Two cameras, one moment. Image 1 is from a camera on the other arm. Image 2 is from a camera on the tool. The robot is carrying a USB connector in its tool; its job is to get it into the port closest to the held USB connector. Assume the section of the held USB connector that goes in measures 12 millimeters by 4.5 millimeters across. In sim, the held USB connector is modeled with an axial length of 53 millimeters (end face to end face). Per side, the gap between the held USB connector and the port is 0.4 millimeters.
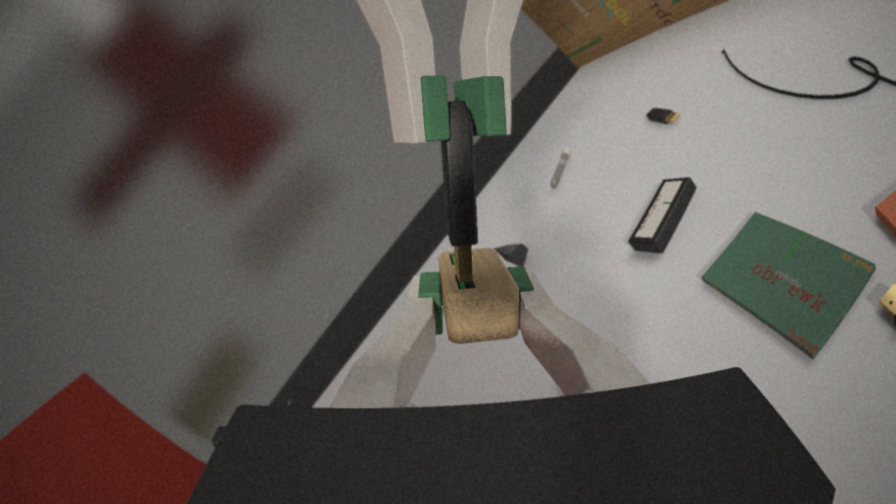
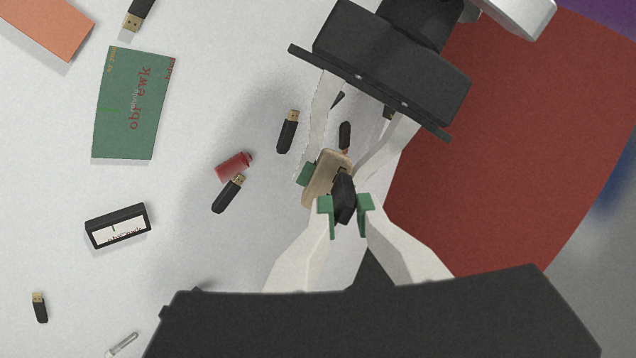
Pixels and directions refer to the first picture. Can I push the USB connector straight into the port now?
Yes. It's lined up and straight, so slide it straight in.
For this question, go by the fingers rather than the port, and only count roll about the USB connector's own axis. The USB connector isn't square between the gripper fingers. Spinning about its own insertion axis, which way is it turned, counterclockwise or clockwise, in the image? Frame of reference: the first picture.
clockwise
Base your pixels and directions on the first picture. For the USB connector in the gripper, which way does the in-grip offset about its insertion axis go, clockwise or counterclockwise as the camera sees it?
clockwise
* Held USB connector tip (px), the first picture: [464, 275]
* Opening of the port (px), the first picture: [464, 280]
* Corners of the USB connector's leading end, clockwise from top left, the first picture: [455, 269], [468, 267], [473, 281], [458, 283]
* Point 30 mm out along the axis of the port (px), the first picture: [459, 186]
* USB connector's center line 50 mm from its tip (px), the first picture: [454, 112]
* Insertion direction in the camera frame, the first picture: [0.07, 0.94, 0.34]
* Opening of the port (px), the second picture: [339, 175]
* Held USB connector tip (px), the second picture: [339, 176]
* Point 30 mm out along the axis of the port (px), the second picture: [342, 194]
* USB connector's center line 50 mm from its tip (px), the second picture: [345, 212]
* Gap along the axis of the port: 1.9 mm
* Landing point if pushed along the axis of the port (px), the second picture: [339, 175]
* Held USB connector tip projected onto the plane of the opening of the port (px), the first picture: [464, 280]
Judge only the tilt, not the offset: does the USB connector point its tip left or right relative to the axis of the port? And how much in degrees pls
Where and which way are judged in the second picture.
0°
